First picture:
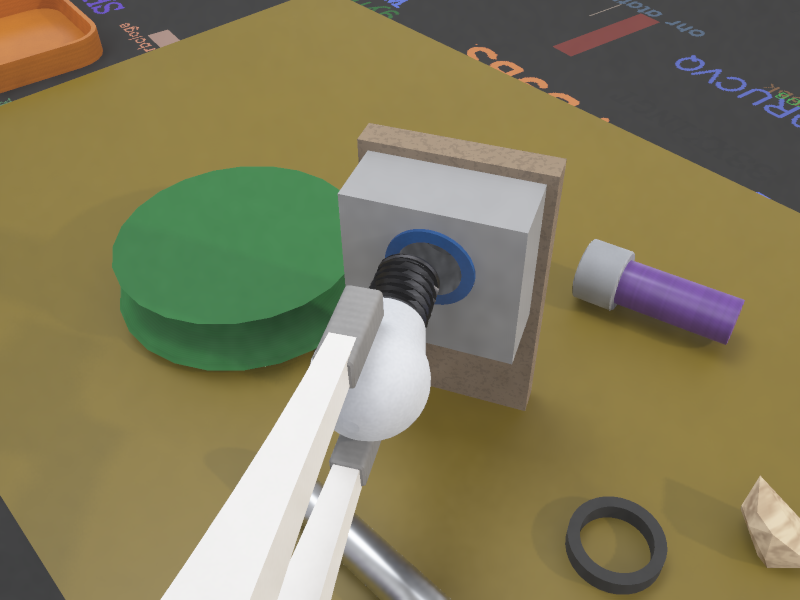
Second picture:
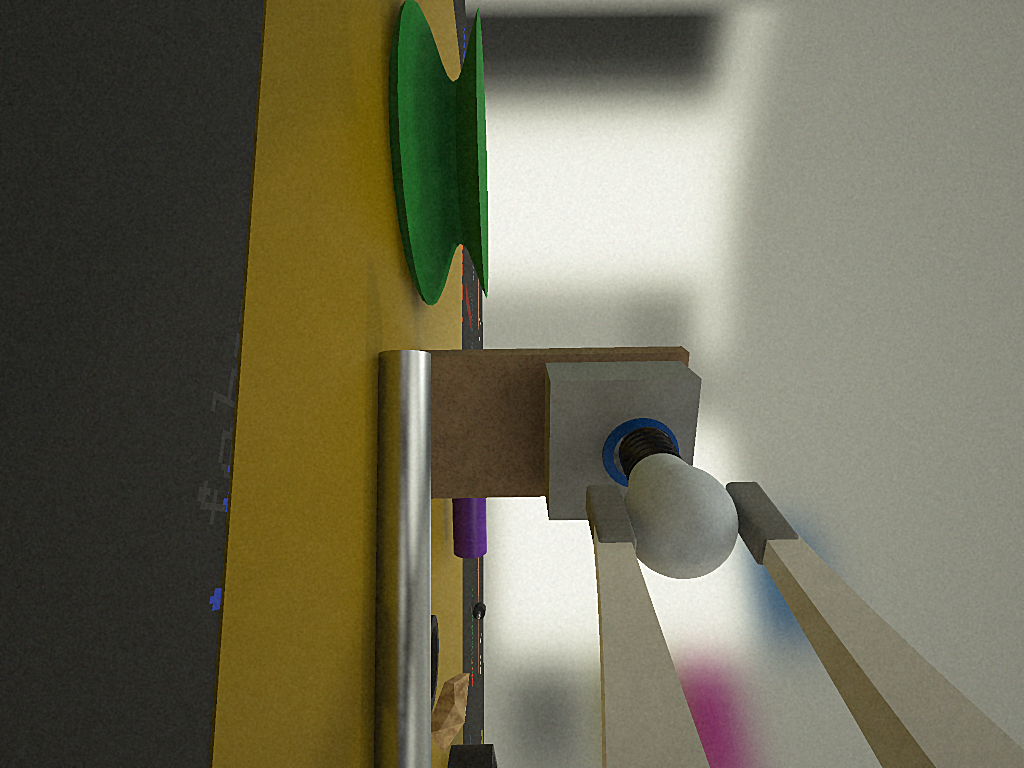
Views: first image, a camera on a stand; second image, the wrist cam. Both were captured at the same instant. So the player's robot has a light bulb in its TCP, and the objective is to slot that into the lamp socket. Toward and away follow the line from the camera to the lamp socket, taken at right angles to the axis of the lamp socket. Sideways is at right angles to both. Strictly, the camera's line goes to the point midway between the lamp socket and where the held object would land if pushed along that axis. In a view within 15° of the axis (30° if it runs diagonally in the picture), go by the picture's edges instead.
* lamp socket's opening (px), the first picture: (428, 269)
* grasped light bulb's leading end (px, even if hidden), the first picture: (409, 276)
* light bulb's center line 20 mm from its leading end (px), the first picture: (387, 332)
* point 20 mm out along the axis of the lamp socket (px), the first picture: (402, 321)
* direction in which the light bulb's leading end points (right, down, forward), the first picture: [0.26, -0.68, 0.68]
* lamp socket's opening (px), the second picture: (640, 454)
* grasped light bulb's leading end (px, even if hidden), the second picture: (644, 449)
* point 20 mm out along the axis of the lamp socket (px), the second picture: (658, 485)
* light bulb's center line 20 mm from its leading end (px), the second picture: (662, 486)
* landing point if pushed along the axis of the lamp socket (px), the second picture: (641, 443)
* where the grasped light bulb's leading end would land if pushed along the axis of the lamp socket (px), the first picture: (414, 266)

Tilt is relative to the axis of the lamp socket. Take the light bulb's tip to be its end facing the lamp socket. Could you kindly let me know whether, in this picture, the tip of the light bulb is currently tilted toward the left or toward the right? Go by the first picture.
The tip is tilted toward the left.

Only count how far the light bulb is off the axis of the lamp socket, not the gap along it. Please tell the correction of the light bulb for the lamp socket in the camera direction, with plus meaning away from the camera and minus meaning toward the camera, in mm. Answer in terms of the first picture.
-1.3 mm

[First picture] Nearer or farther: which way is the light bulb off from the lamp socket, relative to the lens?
Farther

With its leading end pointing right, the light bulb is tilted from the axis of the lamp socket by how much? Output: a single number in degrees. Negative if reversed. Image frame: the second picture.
3

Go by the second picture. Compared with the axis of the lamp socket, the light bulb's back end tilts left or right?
left
